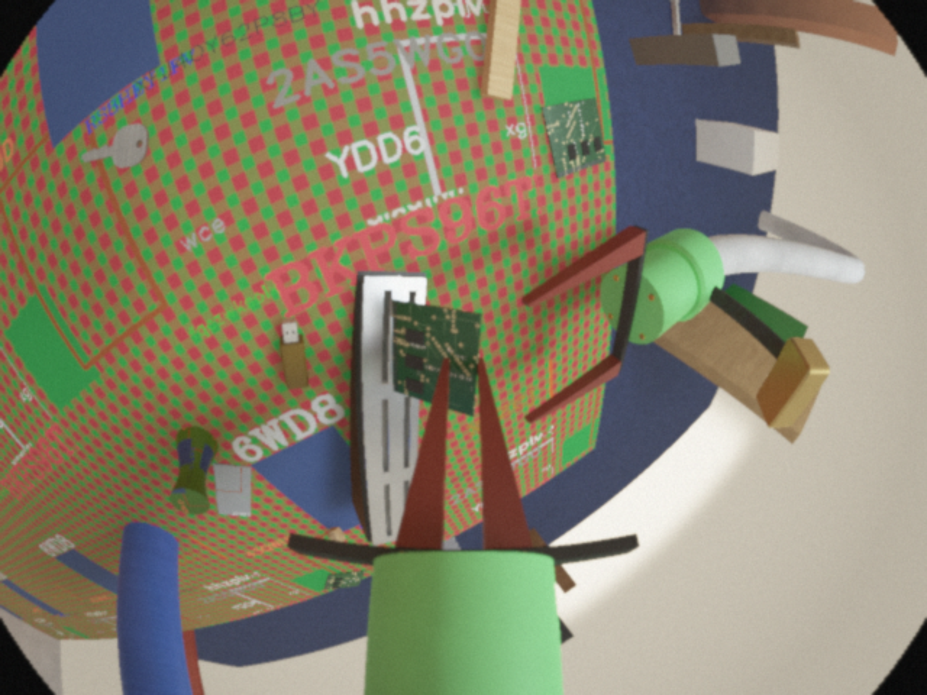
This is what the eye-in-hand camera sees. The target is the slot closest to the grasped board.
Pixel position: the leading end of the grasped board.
[392, 347]
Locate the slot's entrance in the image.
[386, 338]
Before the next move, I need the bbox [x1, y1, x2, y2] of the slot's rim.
[382, 290, 391, 383]
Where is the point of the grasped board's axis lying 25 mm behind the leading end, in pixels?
[430, 356]
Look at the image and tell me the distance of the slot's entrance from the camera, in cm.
19.7 cm
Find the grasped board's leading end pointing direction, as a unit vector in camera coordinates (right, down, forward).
[-0.88, -0.20, 0.42]
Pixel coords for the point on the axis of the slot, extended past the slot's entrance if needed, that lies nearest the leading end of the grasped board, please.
[392, 344]
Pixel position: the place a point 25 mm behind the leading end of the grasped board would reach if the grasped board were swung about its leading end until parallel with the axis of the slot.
[407, 360]
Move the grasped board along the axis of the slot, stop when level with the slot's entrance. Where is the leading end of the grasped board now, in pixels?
[386, 341]
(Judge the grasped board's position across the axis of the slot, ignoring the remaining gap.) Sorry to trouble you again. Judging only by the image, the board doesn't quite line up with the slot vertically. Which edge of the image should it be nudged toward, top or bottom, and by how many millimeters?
Top, 2 mm
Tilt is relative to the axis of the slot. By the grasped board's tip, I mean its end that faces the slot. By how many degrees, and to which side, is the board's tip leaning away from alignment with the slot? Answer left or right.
33 degrees, left
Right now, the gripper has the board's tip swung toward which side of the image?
Left
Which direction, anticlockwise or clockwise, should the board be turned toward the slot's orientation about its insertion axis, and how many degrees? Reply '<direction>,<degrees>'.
clockwise,5
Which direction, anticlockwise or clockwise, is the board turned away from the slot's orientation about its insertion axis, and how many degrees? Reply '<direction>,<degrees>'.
anticlockwise,5
